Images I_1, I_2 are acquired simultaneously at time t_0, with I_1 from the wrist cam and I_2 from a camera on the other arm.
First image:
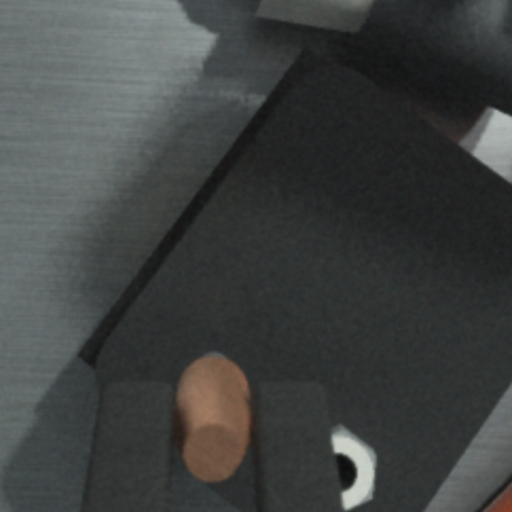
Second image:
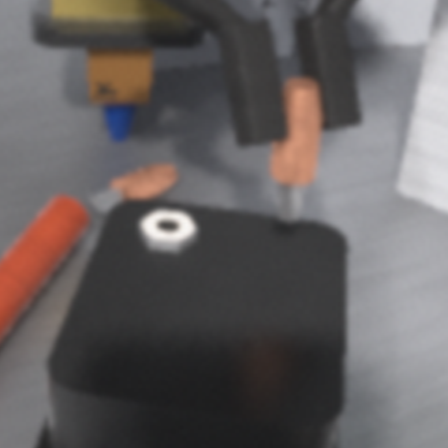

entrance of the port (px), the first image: [338, 472]
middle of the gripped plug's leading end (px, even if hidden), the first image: [213, 369]
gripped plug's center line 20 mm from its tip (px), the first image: [212, 415]
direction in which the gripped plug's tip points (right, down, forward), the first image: [0.00, 0.06, 1.00]
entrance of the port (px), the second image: [168, 225]
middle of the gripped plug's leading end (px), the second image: [287, 218]
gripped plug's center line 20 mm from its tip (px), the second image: [296, 136]
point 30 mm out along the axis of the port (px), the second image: [175, 109]
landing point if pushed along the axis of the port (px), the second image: [283, 247]
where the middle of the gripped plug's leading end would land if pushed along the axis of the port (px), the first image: [212, 356]

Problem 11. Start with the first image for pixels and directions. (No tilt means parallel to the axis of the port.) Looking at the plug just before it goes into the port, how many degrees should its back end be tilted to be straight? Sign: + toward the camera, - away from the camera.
+3°

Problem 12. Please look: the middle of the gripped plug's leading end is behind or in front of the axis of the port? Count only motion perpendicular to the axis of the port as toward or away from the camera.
in front

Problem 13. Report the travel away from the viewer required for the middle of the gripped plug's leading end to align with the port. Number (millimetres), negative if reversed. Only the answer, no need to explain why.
22

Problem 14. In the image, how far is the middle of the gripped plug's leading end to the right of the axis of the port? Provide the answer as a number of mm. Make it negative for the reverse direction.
-15

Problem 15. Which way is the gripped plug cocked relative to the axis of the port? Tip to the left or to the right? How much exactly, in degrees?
right, 1°

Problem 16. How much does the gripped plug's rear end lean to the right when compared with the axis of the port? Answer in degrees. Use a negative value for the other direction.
-1
